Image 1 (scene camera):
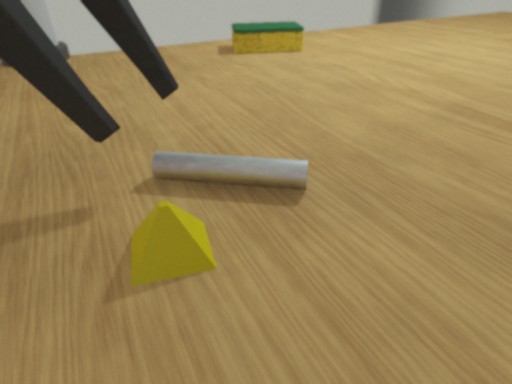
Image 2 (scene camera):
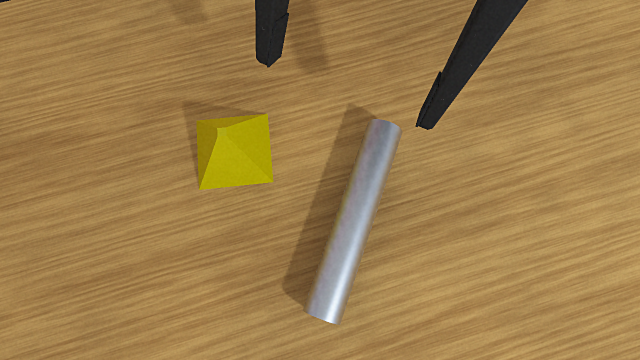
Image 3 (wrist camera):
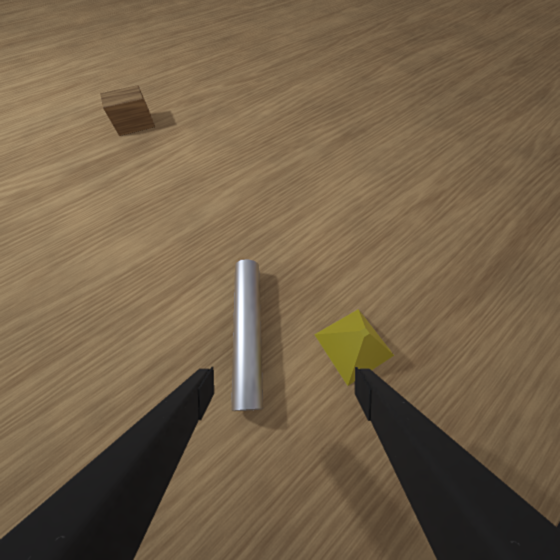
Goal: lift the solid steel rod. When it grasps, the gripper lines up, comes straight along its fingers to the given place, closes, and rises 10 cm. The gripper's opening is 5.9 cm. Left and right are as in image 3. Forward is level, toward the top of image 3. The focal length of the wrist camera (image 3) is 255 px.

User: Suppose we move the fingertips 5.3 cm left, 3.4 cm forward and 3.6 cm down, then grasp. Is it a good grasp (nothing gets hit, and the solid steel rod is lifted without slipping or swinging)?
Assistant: No

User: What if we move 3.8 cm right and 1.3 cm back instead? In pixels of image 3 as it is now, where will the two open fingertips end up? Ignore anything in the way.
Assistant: (305, 415) and (456, 415)
